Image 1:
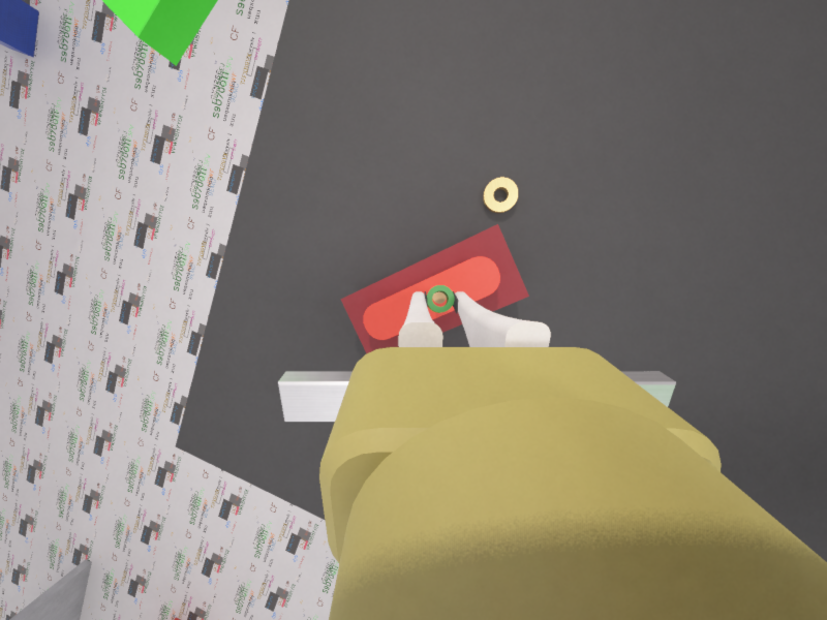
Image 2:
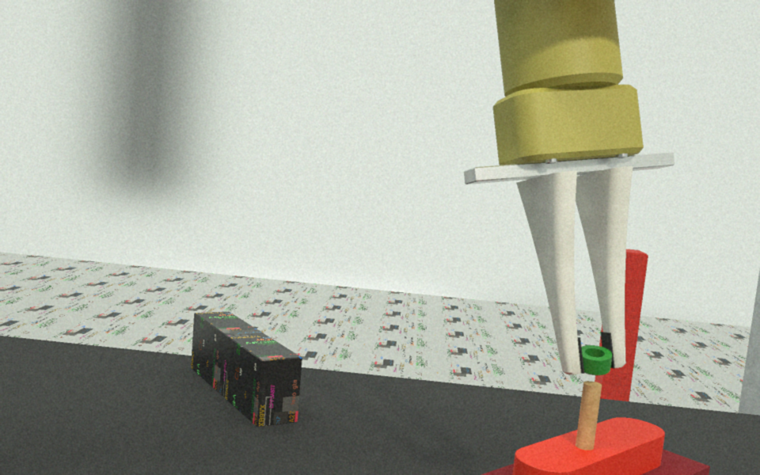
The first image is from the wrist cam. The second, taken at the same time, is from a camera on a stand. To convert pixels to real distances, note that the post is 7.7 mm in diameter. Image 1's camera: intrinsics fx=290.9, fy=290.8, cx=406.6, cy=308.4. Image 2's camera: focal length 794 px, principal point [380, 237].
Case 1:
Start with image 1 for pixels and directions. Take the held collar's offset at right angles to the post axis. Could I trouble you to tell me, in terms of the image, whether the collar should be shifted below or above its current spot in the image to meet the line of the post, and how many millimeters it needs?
Above, 1 mm
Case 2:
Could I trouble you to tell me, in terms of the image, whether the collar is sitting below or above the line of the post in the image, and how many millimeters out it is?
Below, 1 mm
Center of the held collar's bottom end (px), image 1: [439, 299]
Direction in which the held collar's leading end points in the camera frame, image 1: [0.01, 0.05, 1.00]
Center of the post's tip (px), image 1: [439, 296]
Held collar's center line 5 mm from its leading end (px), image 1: [440, 299]
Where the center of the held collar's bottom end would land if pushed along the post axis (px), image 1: [439, 298]
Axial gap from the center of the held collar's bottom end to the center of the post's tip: 7 mm
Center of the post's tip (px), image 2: [592, 383]
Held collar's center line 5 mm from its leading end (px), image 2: [594, 357]
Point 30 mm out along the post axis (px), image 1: [436, 302]
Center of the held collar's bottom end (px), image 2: [593, 367]
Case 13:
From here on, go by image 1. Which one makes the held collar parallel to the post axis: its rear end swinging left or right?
Left
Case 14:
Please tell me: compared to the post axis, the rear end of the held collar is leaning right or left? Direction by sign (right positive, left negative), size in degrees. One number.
8
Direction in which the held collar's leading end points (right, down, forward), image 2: [-0.01, 0.94, 0.33]
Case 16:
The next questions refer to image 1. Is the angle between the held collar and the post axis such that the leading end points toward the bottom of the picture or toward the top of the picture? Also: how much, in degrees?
Down, 10°
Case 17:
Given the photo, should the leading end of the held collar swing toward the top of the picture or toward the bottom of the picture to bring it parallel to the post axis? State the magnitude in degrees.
Up, 10°
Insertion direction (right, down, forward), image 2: [-0.09, 0.99, 0.12]
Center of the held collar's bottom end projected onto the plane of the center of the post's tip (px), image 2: [591, 383]
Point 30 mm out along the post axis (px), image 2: [601, 316]
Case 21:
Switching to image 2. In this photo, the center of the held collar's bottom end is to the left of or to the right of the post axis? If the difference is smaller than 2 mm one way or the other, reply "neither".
neither
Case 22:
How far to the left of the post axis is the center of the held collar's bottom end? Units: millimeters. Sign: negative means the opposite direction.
1
